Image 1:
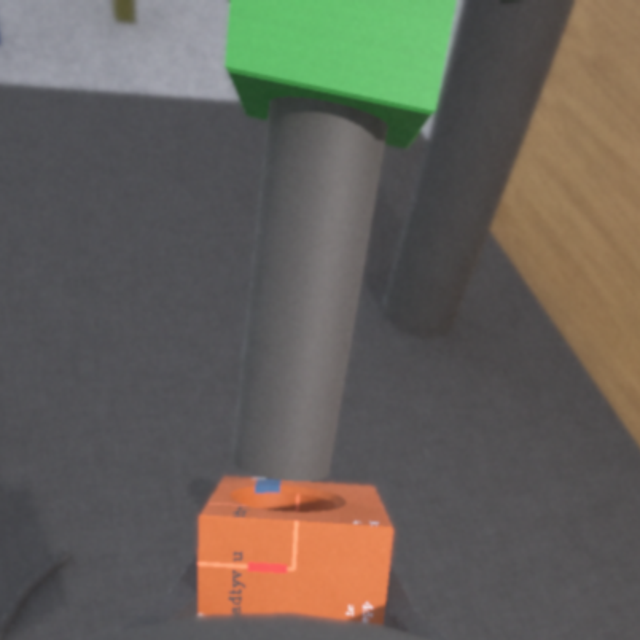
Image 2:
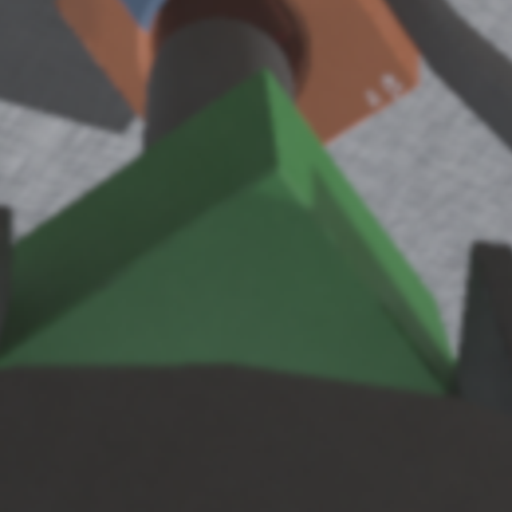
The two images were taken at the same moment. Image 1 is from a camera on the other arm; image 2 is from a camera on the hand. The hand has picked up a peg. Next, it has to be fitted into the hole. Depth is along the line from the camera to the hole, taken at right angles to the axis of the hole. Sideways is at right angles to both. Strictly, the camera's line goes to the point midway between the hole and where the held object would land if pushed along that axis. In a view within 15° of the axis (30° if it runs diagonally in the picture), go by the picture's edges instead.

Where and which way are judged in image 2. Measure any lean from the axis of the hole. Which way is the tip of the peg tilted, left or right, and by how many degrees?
Left, 7.0 degrees
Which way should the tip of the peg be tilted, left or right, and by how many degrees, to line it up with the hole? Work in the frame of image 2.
Right, 7.0 degrees
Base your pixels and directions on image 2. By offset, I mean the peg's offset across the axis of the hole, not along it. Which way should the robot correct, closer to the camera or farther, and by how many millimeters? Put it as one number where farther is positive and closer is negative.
-3.5 mm
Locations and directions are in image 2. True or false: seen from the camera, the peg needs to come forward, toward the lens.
True
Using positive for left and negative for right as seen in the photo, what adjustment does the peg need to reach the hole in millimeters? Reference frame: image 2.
+1.4 mm
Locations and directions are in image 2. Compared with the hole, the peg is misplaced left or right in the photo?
Right
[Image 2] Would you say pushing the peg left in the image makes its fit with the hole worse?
No
